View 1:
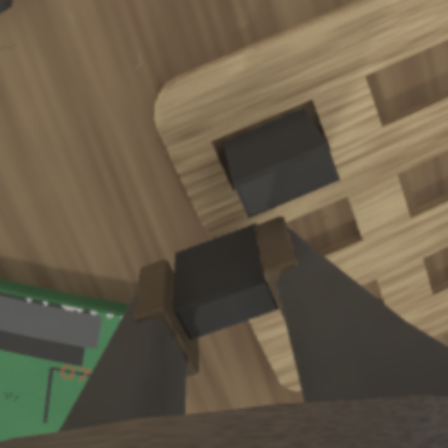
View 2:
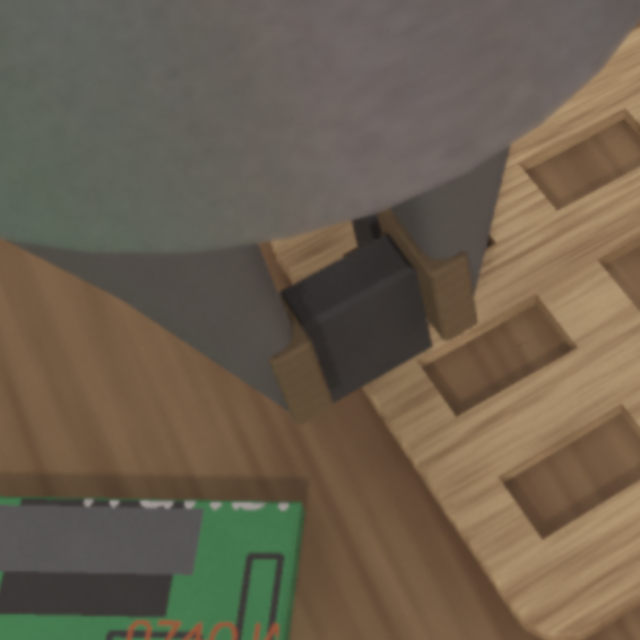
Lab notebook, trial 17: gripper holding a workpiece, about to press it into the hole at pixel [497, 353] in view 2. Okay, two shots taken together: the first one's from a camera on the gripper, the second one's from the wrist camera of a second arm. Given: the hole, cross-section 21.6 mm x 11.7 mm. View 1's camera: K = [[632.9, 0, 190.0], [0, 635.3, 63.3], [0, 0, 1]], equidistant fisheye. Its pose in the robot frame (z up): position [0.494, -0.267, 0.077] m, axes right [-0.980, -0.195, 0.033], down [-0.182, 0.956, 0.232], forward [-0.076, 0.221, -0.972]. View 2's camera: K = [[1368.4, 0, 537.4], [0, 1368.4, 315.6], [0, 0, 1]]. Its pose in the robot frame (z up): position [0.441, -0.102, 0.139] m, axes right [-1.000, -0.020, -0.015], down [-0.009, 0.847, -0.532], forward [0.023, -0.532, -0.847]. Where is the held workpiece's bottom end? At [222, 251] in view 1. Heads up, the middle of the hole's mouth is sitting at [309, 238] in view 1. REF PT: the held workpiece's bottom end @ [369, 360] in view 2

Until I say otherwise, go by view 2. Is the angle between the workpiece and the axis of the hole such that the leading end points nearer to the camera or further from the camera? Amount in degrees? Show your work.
Leading end at [369, 360]
20 mm back along its center line: [346, 285]
If it were straight, that would be at [351, 285]
The difference has a component of 1.1 px further from the camera
At about 6.1 px/mm, that's 1.1 / 6.1 = 0.2 mm
Its tail end leans asin(0.2 / 20) = 1° that way, so its leading end points nearer to the camera
Final answer: nearer, 1°
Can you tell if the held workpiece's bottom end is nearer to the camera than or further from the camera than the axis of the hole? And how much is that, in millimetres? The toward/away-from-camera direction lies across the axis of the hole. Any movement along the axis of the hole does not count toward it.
0.0 mm
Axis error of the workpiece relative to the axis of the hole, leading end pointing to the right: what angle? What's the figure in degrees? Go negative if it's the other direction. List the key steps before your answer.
Leading end at [369, 360]
20 mm back along its center line: [346, 285]
If it were straight, that would be at [351, 285]
The difference has a component of 4.9 px to the left
At about 7.44 px/mm, that's 4.9 / 7.44 = 0.7 mm
Its tail end leans asin(0.7 / 20) = 2° that way, so its leading end points to the right
Final answer: 2
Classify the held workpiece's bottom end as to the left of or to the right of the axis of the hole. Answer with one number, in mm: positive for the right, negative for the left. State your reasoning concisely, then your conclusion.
Leading end at [369, 360], hole at [497, 353]
Gap along the axis ≈ 4.0 mm
Pushed straight in, it lands at [372, 373]
Its miss has a component of 126.2 px to the left
Scale that way ≈ 6.65 px/mm
Offset = 126.2 / 6.65 = 19.0 mm
Final answer: -19.0
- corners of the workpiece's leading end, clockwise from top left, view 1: [180, 252], [253, 225], [264, 249], [191, 275]
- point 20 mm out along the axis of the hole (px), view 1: [330, 289]
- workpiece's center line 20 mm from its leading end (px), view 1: [227, 306]
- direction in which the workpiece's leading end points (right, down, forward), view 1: [0.00, -0.22, 0.97]
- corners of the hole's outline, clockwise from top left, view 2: [416, 360], [536, 293], [578, 347], [456, 417]
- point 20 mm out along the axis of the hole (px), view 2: [491, 280]
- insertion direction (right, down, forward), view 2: [0.02, 0.53, 0.85]
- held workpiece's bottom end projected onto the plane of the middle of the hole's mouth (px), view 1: [220, 241]
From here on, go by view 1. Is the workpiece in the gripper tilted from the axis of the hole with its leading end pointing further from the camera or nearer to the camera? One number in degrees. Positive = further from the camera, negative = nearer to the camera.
1
